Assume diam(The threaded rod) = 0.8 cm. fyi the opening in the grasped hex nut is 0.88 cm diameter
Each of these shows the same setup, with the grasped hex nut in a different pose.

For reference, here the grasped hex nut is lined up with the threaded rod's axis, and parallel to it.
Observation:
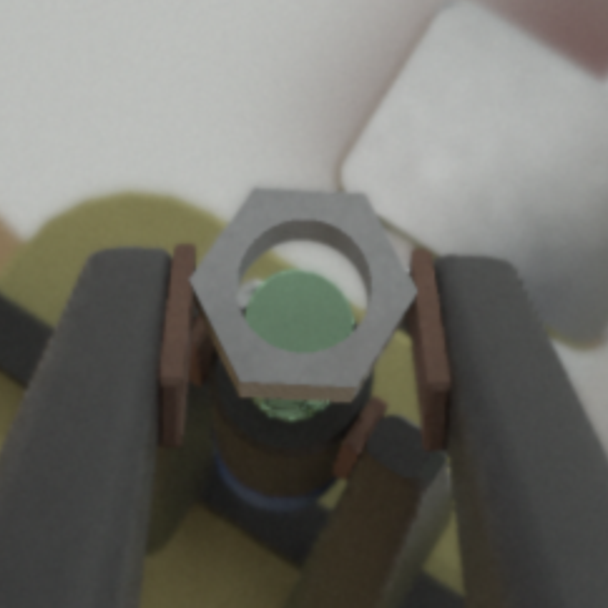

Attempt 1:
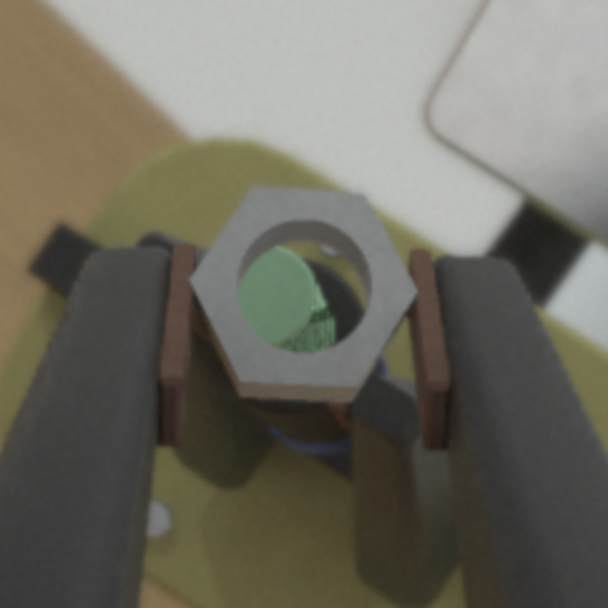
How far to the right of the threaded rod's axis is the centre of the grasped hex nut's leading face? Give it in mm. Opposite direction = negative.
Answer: 3.9
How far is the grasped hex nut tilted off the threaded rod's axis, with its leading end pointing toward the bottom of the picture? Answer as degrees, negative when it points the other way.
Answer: 3
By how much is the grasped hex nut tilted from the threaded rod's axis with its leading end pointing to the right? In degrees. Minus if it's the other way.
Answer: -6
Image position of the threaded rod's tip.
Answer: [263, 295]
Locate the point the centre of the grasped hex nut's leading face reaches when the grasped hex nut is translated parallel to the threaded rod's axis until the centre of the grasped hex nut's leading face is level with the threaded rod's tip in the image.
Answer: [315, 330]
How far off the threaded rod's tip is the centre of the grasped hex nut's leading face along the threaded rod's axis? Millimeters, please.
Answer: Hard to tell from nearly end-on: roughly 10 to 27 mm. A side view would help.

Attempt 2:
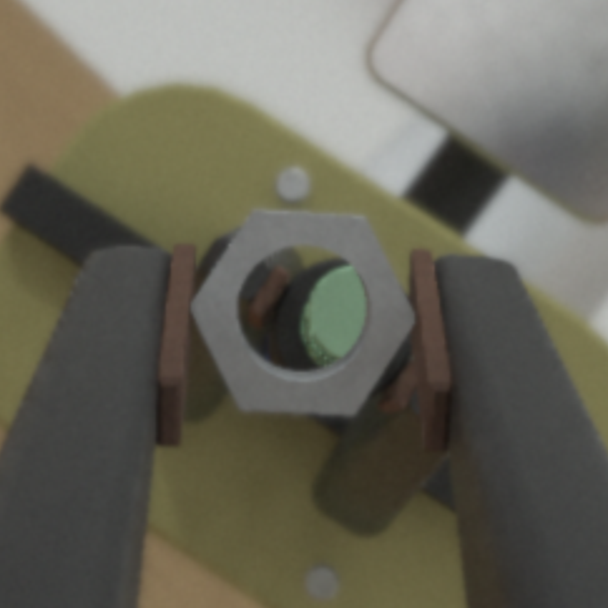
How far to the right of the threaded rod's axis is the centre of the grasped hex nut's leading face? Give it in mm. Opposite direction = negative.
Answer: -5.0
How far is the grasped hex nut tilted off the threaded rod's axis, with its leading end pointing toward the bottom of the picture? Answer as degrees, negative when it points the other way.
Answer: -7
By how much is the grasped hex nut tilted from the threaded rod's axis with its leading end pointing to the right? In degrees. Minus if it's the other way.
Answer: 0
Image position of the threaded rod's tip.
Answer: [355, 313]
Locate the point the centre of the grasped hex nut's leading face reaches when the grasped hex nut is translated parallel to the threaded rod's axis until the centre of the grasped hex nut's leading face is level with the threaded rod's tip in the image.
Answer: [293, 329]
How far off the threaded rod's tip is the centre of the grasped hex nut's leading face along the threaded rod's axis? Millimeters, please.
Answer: Hard to tell from nearly end-on: roughly 24 to 42 mm. A side view would help.

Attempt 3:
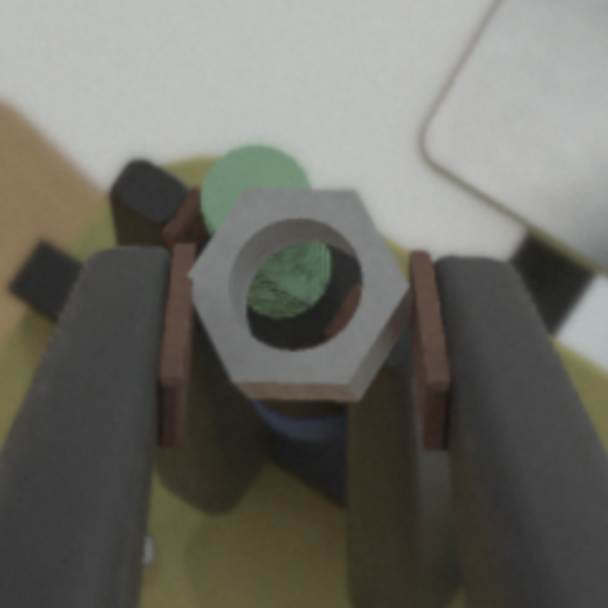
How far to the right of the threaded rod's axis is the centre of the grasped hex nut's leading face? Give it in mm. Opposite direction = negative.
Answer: 4.0
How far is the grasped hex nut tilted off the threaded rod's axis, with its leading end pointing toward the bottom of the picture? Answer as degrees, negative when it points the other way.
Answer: -1
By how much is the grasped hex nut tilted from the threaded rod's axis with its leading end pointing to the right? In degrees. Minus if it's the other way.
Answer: 4
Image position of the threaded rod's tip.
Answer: [255, 195]
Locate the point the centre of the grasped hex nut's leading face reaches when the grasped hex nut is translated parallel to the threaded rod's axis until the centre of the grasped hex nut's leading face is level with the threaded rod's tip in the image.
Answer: [310, 307]
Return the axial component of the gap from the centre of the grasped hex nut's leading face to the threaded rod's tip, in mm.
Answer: 0.6

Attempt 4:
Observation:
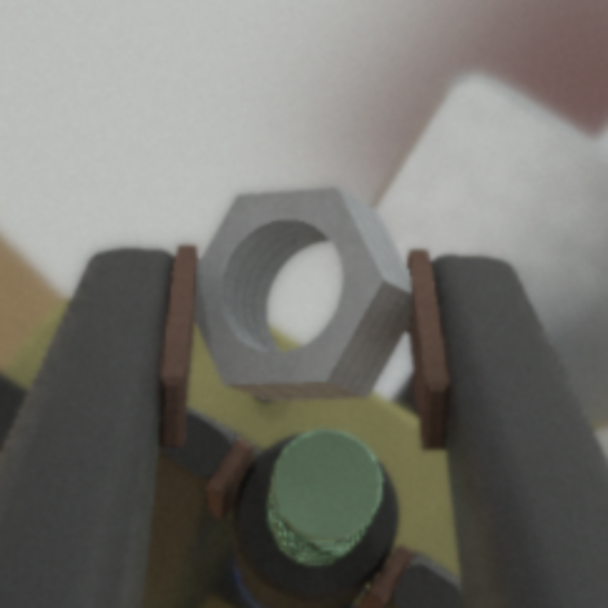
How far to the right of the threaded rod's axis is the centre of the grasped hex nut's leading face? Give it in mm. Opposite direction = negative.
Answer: -0.6
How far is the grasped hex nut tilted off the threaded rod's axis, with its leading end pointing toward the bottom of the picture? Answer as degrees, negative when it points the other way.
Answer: 1
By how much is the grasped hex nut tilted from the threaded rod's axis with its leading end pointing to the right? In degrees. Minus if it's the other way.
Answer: 28
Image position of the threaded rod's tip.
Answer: [327, 484]
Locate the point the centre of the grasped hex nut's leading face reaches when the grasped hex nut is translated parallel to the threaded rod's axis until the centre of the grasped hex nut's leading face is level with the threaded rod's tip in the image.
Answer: [321, 326]
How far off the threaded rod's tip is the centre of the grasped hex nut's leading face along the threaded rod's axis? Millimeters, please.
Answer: Hard to tell from nearly end-on: roughly 6 to 21 mm. A side view would help.

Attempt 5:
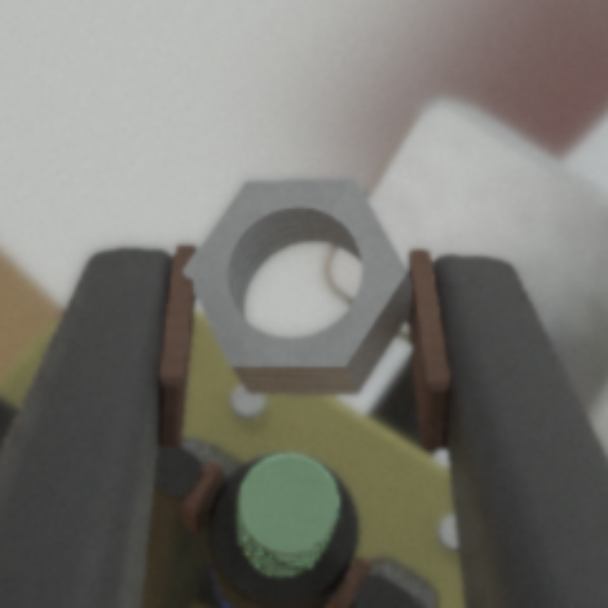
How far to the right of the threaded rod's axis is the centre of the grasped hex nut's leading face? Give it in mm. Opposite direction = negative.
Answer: 0.8
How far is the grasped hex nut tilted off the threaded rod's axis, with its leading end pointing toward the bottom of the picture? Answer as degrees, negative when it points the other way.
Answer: 7
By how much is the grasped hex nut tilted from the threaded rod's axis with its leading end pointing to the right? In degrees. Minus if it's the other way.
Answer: 11
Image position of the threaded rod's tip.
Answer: [288, 504]
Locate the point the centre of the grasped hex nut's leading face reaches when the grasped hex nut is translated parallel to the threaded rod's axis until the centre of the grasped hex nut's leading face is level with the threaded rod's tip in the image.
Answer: [301, 360]
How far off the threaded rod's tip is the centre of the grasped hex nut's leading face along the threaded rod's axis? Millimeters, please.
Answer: Hard to tell from nearly end-on: roughly 21 to 38 mm. A side view would help.

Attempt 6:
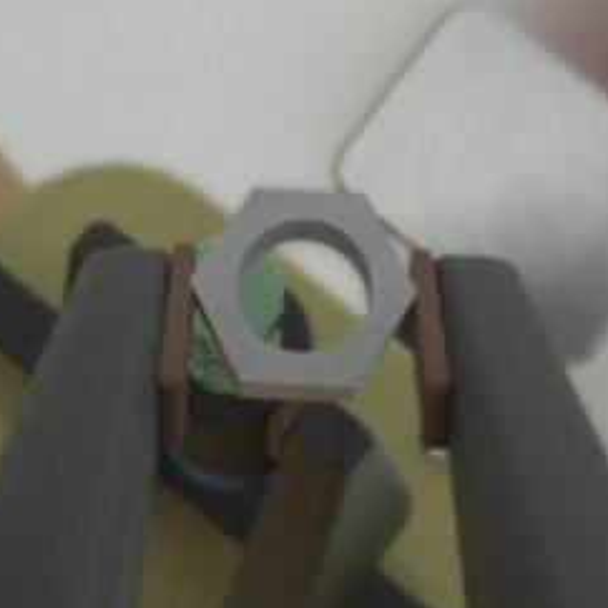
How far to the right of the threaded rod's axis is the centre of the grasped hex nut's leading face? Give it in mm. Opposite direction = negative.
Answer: 5.0
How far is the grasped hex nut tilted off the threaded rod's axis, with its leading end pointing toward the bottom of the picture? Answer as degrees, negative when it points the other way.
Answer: 0
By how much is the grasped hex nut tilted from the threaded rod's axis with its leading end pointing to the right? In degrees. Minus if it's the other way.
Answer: 0
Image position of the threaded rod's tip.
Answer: [228, 290]
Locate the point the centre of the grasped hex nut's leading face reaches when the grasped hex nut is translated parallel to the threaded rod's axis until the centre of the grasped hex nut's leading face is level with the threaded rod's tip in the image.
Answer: [299, 319]
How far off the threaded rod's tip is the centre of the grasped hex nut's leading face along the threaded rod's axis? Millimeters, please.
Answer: Hard to tell from nearly end-on: roughly 3 to 18 mm. A side view would help.

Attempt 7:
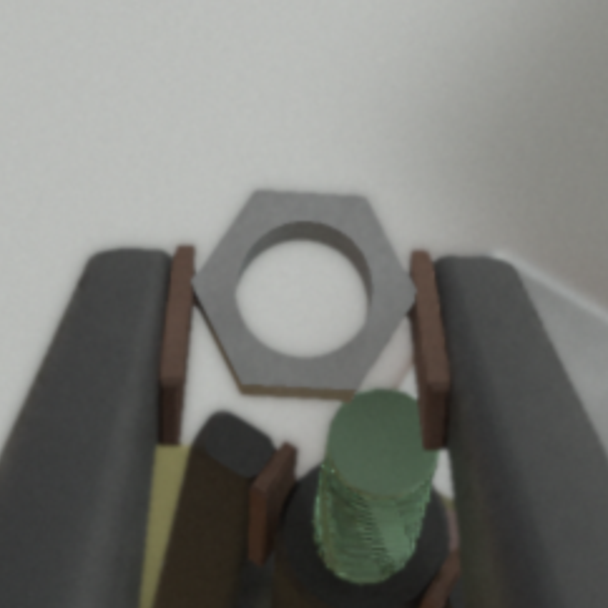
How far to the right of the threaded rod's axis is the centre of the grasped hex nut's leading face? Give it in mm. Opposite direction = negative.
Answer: -6.8
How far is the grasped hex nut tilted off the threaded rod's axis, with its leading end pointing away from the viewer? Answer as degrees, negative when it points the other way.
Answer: 12
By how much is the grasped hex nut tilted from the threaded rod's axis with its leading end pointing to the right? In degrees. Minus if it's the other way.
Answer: -2
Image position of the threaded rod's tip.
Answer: [383, 441]
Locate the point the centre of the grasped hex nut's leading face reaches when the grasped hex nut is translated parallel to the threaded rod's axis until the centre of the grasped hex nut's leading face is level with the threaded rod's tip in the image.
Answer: [300, 313]
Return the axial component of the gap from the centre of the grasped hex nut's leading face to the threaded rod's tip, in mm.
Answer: 1.5
